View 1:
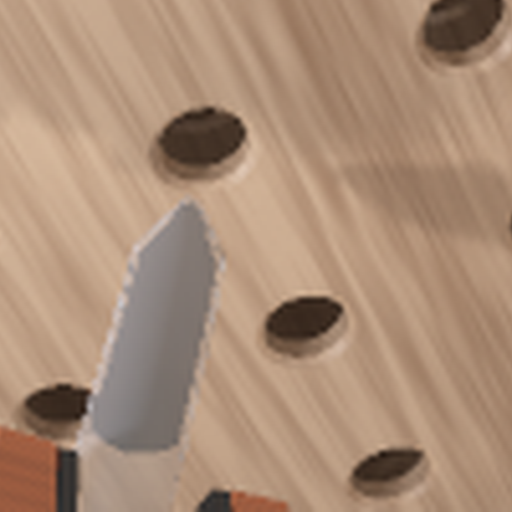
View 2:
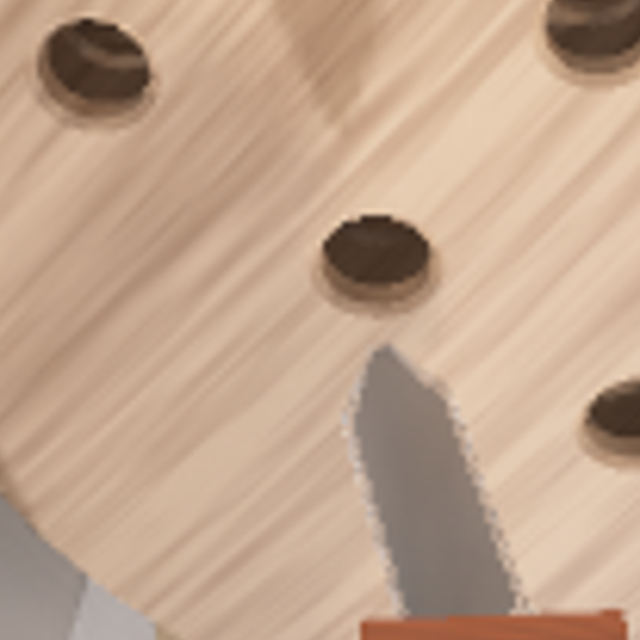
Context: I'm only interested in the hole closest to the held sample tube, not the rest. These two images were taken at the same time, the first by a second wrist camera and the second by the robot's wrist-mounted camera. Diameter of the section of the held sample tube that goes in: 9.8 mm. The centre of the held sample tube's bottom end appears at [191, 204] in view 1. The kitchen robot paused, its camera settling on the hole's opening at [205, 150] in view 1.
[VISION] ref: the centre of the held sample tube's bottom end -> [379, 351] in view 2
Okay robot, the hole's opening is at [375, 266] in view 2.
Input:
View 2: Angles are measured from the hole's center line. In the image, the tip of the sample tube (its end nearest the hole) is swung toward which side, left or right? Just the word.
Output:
left

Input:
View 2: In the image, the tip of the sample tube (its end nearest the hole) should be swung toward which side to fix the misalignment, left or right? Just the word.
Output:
right

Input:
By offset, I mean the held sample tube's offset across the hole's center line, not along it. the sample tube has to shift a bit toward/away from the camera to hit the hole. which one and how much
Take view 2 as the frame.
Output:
toward, 2.2 mm

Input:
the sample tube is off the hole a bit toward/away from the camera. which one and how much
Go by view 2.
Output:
away, 2.2 mm

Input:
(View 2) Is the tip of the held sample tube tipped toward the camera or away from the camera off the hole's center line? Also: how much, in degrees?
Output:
Toward, 6°

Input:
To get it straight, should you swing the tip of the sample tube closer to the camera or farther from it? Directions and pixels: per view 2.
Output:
farther
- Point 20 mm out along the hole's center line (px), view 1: [219, 248]
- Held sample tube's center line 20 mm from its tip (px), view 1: [160, 334]
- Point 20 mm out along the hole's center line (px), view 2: [365, 383]
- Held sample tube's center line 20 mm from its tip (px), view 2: [426, 499]
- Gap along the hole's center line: 0.0117 m
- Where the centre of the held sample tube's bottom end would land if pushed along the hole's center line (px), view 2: [384, 284]
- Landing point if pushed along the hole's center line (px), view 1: [184, 149]
